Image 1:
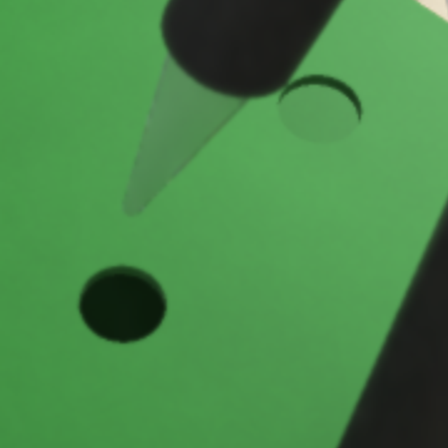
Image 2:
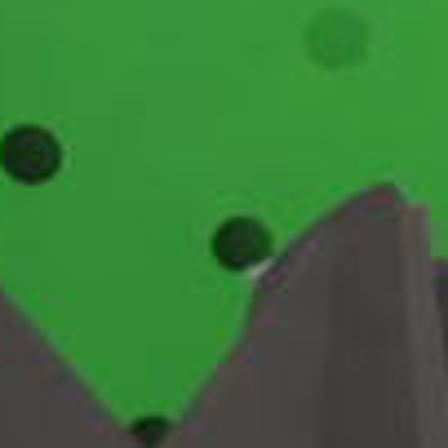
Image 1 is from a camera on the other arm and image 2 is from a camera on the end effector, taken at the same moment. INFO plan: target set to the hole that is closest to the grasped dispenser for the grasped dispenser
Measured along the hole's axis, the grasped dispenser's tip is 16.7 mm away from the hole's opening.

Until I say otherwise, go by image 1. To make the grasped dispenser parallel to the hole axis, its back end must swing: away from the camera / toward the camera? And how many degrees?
Toward, 6°
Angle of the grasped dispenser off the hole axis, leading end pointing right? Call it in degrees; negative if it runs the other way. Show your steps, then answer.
Leading end at (130, 208)
20 mm back along its center line: (222, 51)
If it were straight, that would be at (143, 61)
The difference has a component of 78.9 px right
At about 14.05 px/mm, that's 78.9 / 14.05 = 5.6 mm
Its back end leans asin(5.6 / 20) = 16° that way, so its leading end points left
So: -16
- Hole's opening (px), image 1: (122, 303)
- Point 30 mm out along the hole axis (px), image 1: (139, 116)
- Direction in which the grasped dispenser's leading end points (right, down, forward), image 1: [-0.25, 0.47, 0.85]
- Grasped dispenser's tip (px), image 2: (250, 275)
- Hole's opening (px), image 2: (242, 246)
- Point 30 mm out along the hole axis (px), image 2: (258, 303)
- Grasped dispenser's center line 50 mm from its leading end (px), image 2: (415, 308)
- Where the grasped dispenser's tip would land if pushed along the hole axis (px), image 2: (241, 245)
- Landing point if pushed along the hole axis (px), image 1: (122, 302)
